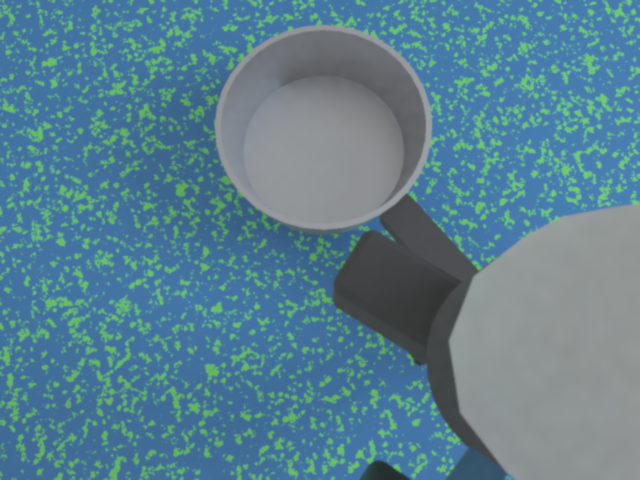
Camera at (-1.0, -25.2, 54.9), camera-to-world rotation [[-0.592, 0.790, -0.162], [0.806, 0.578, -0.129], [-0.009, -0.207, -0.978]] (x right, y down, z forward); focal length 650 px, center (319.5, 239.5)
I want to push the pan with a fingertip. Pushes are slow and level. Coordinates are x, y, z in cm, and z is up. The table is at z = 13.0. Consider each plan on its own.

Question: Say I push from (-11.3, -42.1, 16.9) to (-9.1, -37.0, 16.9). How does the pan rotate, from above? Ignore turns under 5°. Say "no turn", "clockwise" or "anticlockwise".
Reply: anticlockwise

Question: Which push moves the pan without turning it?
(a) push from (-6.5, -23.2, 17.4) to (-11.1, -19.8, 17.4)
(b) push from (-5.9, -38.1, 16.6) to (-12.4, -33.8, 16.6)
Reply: (b)

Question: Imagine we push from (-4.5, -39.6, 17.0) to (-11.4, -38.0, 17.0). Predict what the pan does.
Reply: It slides, and turns clockwise by about 20° (seen from above).

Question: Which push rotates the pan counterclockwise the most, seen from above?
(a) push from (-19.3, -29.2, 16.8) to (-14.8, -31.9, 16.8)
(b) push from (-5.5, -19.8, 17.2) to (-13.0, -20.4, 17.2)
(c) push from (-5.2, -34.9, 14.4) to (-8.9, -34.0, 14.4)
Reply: (b)

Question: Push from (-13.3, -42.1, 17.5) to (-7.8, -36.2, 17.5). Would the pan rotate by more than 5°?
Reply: Yes
